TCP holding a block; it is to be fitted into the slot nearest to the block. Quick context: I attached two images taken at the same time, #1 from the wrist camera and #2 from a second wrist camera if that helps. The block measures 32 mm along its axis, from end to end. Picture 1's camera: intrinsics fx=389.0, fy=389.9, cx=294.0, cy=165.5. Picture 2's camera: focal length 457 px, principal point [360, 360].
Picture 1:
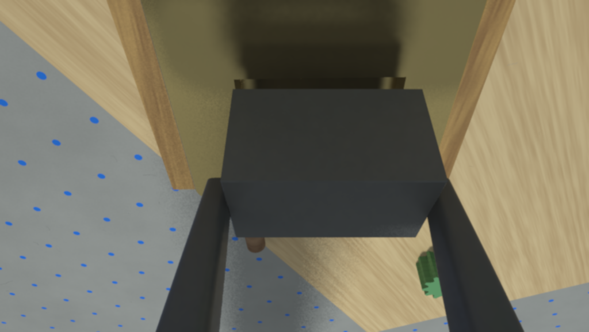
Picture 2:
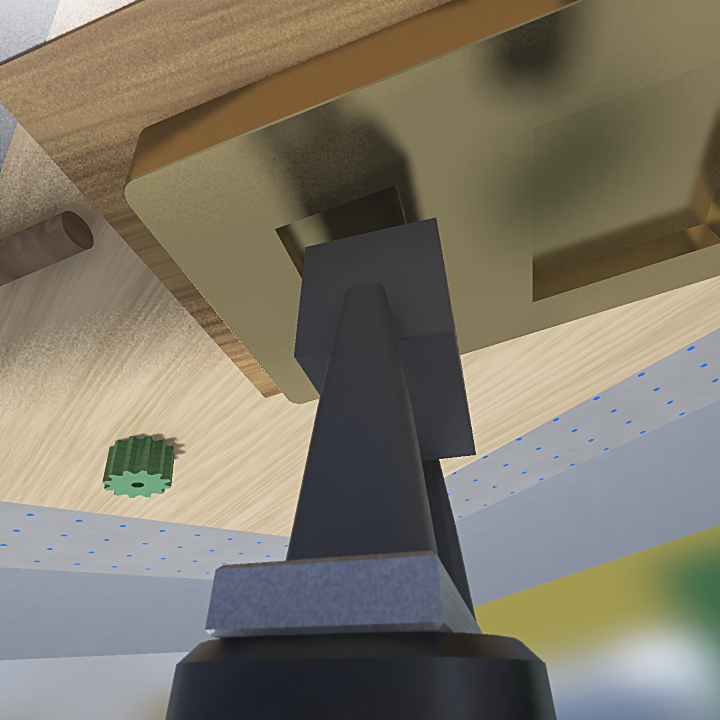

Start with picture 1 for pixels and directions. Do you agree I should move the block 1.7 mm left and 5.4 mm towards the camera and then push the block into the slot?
Not yet. That move goes the wrong way. Tilt the block's back end 9 deg towards the camera, pivoting on its leading end. Move the block 1.7 mm left and 5.4 mm away from the camera. Then guide it straight in.
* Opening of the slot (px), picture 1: [318, 117]
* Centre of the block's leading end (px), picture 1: [324, 124]
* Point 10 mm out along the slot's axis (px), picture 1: [319, 136]
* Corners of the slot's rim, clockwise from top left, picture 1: [233, 79], [406, 77], [390, 149], [244, 151]
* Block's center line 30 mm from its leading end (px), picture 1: [329, 207]
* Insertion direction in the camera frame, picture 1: [0.00, -0.70, 0.71]
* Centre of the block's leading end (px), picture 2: [394, 310]
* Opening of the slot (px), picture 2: [366, 286]
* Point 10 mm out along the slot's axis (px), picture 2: [372, 312]
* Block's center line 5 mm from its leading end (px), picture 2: [395, 324]
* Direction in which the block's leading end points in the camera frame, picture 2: [0.00, -0.81, 0.59]
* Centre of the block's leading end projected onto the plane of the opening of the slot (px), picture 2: [386, 283]
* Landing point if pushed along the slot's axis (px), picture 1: [322, 103]
